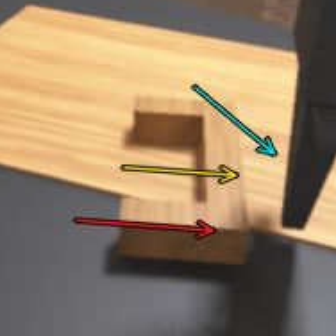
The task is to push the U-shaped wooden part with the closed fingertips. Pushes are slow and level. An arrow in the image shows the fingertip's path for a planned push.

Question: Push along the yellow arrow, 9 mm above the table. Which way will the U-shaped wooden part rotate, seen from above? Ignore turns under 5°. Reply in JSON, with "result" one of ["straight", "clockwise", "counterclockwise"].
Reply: {"result": "straight"}
